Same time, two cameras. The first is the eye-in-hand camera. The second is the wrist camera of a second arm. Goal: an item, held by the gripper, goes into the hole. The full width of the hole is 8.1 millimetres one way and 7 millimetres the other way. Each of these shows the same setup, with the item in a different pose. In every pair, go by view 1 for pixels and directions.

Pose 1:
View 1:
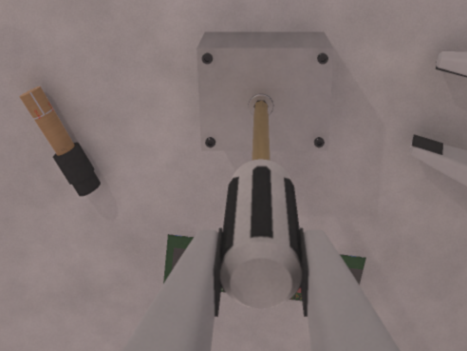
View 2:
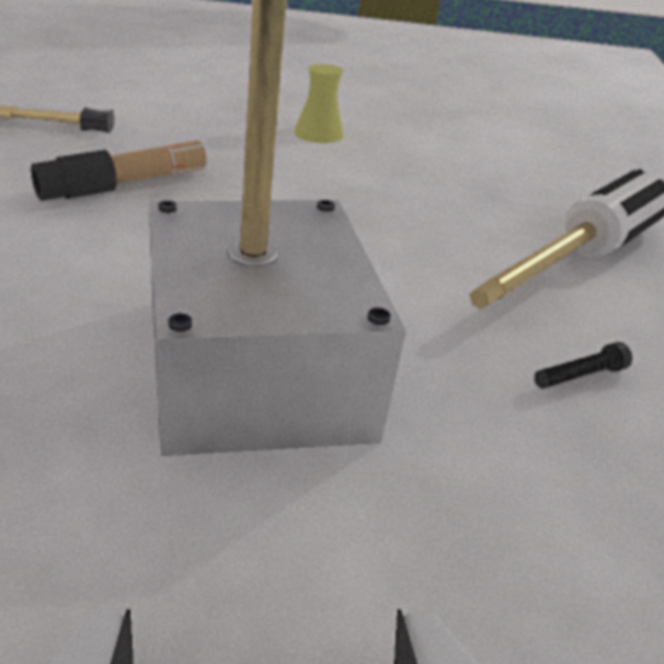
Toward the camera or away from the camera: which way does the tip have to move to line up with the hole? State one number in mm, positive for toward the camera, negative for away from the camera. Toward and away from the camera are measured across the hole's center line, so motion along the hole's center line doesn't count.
-0.1
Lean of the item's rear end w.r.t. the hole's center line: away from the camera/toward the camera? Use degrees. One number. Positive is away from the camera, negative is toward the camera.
0
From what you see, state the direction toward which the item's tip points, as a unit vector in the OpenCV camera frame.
[0.00, -0.31, 0.95]

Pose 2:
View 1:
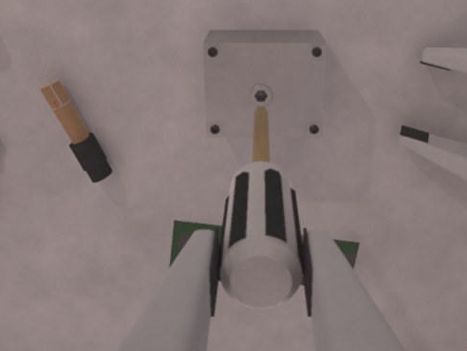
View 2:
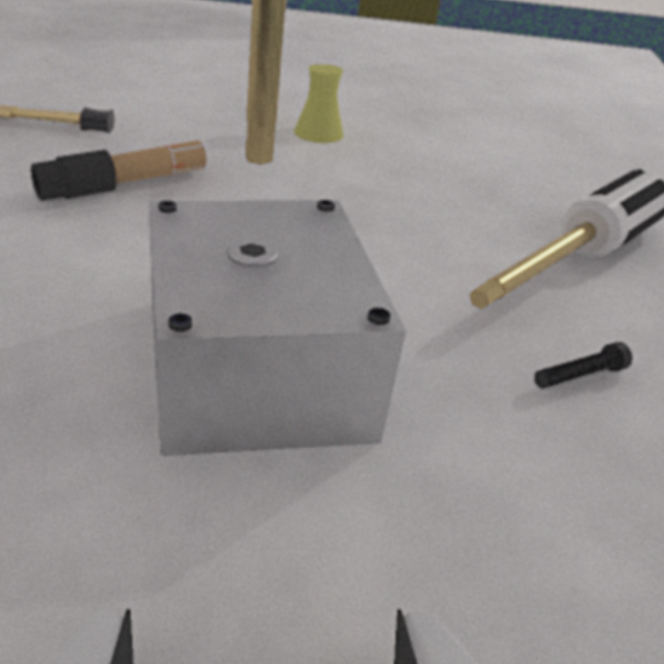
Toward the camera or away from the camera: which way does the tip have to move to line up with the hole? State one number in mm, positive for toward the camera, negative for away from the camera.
0.0
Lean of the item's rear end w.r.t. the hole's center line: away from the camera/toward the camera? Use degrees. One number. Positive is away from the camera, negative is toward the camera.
0
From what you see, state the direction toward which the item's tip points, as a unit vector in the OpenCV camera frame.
[0.00, -0.28, 0.96]

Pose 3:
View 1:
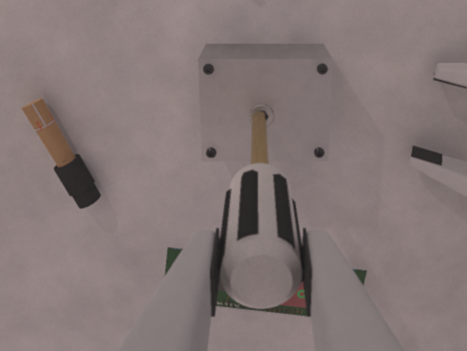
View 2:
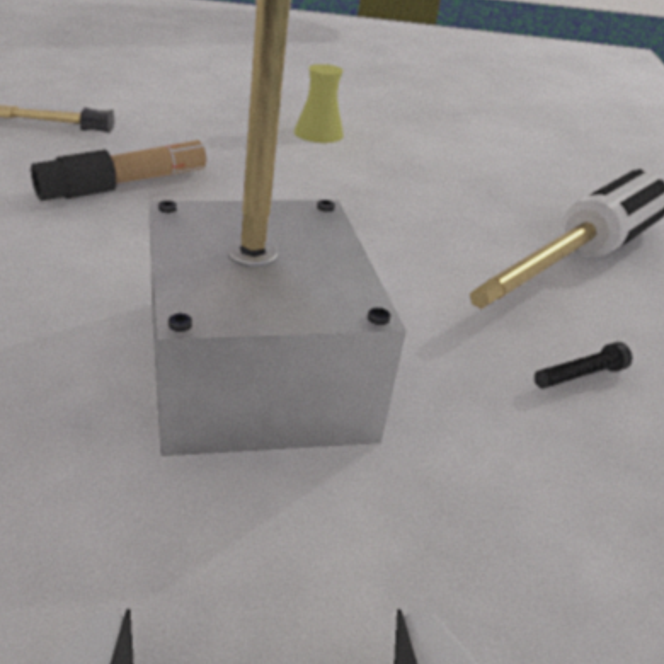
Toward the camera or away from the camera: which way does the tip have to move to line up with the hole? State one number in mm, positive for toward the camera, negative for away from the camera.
-0.3
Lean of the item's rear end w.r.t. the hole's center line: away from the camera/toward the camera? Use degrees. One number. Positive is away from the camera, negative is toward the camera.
-1
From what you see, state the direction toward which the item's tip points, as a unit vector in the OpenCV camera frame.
[-0.01, -0.26, 0.97]

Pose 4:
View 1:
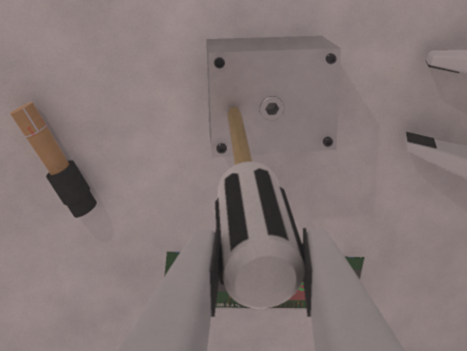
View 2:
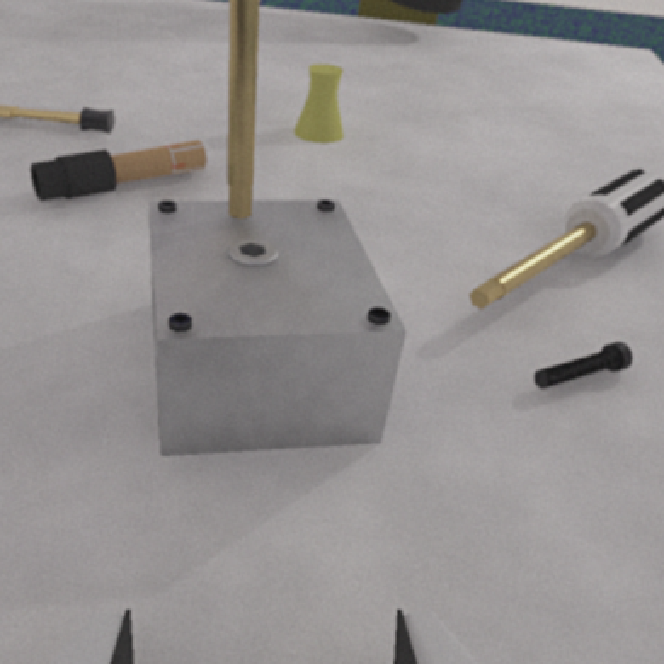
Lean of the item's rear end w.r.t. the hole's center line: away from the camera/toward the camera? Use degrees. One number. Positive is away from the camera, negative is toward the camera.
1
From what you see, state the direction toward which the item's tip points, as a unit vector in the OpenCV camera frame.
[-0.12, -0.28, 0.95]

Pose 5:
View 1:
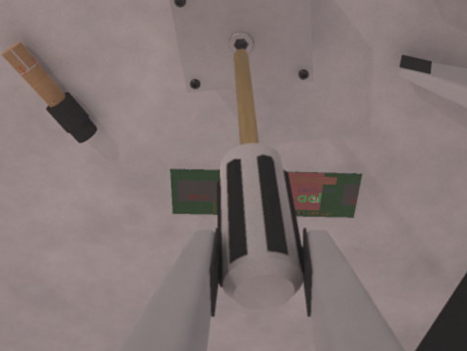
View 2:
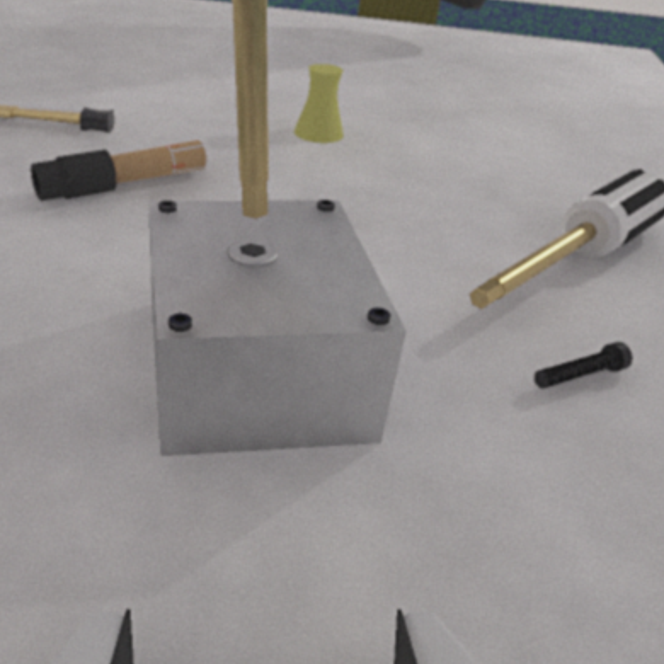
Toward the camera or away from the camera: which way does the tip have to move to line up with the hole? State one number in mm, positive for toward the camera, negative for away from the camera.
0.1
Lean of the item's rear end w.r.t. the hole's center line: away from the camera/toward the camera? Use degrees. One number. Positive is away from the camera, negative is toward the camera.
5
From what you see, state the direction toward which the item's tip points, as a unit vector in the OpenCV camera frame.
[-0.09, -0.55, 0.83]

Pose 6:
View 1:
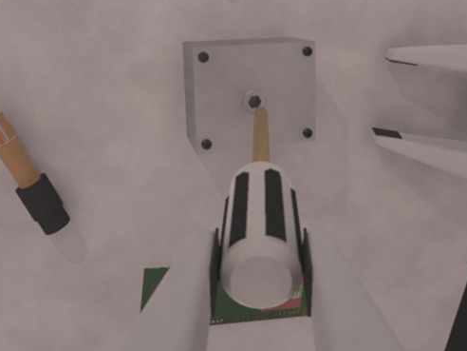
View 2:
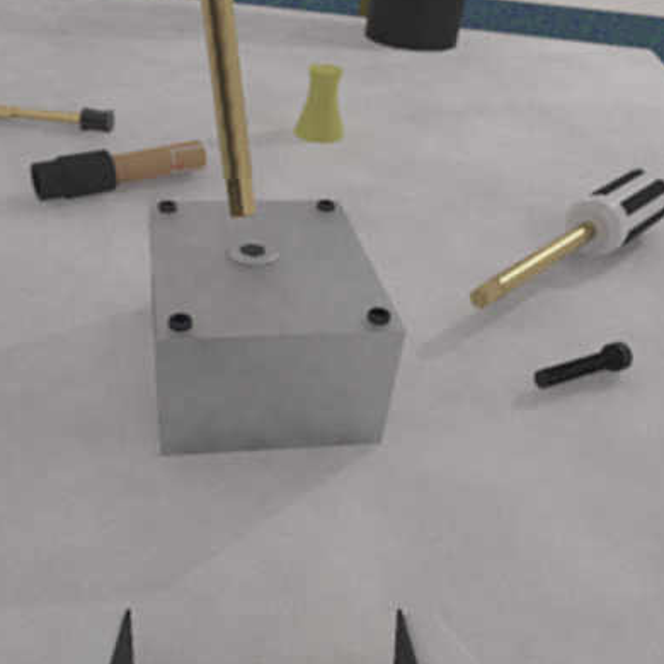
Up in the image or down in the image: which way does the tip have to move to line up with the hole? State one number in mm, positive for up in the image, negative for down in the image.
3.3
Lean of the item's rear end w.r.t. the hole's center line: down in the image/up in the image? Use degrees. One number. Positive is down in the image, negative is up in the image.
8
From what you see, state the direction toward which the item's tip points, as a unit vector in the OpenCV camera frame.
[0.00, -0.28, 0.96]
